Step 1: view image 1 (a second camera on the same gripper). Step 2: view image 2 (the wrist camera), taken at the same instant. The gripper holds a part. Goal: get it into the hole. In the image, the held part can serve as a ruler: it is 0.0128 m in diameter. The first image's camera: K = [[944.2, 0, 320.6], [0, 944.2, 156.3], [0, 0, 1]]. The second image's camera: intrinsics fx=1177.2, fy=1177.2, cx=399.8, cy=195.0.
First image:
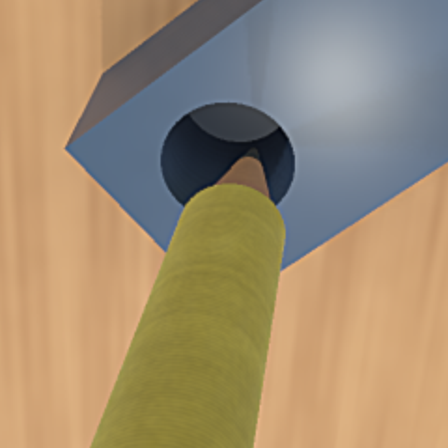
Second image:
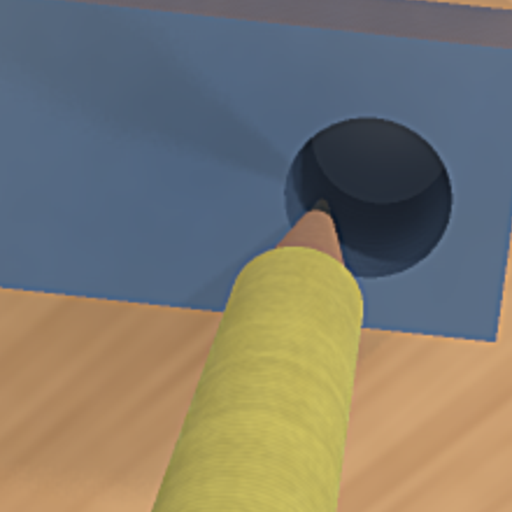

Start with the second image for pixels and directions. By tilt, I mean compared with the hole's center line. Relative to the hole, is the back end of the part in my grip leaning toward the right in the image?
Yes

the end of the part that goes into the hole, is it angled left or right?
left

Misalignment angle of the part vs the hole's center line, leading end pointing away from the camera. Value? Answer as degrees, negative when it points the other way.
-5

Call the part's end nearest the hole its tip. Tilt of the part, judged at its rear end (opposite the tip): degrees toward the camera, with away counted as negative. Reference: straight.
-5°

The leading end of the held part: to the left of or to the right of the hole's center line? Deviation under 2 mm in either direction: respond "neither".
left

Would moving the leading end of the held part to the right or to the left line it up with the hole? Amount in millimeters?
right, 5.0 mm
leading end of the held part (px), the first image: (253, 152)
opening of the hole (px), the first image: (228, 164)
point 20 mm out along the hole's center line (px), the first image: (218, 233)
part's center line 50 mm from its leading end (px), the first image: (200, 351)
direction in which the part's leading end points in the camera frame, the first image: [0.03, -0.38, 0.92]
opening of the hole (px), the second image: (368, 199)
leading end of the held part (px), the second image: (322, 204)
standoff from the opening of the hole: 2.9 mm
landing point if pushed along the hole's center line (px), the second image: (324, 196)
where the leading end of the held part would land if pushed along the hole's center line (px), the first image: (254, 143)
